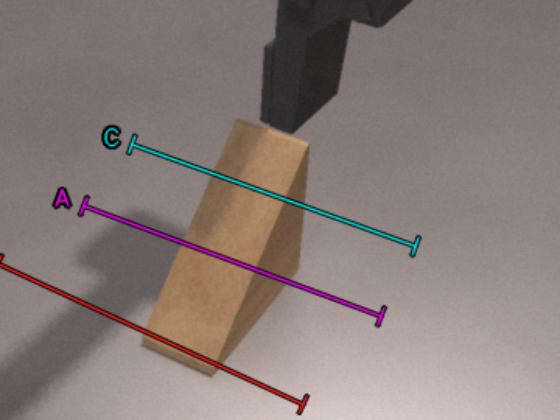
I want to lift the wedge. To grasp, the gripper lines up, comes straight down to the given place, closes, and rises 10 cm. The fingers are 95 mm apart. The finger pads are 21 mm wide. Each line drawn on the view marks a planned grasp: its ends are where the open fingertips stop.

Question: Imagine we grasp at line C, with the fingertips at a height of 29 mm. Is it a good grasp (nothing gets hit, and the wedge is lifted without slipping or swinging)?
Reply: Yes.
